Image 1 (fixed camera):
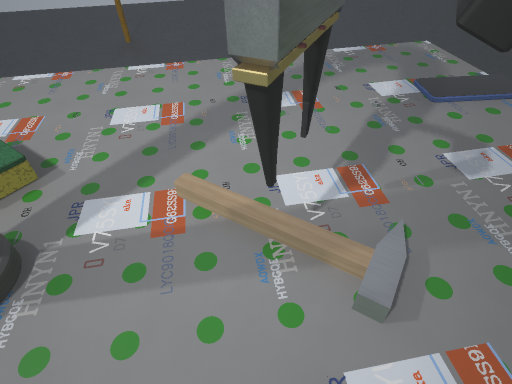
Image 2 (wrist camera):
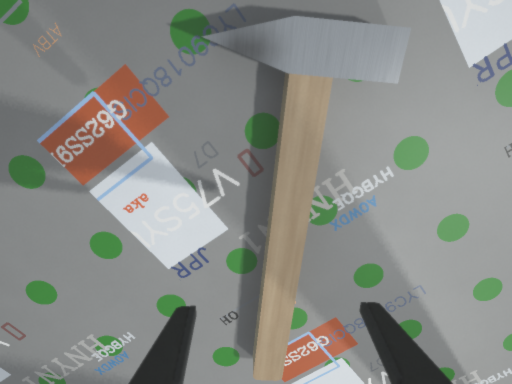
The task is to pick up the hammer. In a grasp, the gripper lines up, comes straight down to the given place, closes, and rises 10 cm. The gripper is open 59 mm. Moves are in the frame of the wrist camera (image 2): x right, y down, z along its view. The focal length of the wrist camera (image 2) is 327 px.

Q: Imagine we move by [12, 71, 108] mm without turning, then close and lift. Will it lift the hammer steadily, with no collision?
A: No

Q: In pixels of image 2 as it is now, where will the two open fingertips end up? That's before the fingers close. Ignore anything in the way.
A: [242, 356] and [327, 354]
